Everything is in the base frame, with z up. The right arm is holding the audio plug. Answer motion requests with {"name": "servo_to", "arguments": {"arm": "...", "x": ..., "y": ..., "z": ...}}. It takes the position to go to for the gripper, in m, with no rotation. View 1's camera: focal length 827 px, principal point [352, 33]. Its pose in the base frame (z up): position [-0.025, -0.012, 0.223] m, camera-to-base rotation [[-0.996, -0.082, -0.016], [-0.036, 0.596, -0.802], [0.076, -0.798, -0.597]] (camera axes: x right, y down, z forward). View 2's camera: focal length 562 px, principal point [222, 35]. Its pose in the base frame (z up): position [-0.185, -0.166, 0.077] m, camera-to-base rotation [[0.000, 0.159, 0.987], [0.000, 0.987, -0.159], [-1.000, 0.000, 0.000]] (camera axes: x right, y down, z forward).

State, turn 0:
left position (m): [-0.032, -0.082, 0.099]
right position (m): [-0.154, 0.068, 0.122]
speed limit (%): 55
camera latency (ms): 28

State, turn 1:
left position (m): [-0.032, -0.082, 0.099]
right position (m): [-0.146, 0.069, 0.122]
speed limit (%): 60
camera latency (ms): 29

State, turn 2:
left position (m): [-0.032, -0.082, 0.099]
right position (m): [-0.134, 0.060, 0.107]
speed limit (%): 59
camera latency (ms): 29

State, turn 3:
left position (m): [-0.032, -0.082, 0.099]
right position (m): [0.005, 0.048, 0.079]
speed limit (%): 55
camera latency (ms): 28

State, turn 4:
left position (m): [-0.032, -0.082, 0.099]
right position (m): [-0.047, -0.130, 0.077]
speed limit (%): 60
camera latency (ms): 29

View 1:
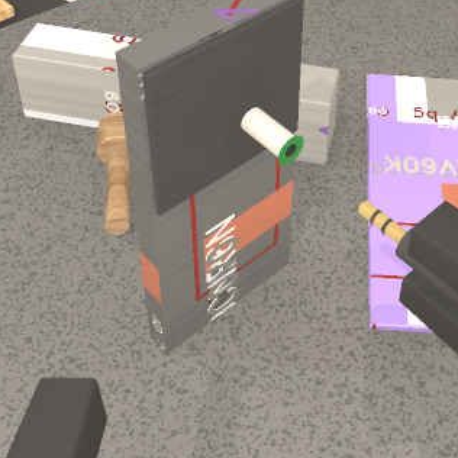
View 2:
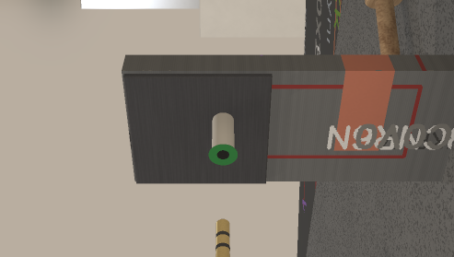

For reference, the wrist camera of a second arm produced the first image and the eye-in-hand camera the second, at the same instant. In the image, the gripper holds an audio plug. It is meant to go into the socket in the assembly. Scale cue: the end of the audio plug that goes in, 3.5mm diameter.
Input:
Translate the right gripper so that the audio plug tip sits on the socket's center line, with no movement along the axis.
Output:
{"name": "servo_to", "arguments": {"arm": "right", "x": -0.047, "y": -0.130, "z": 0.077}}
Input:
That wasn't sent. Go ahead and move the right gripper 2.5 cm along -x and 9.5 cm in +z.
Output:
{"name": "servo_to", "arguments": {"arm": "right", "x": -0.072, "y": -0.130, "z": 0.172}}
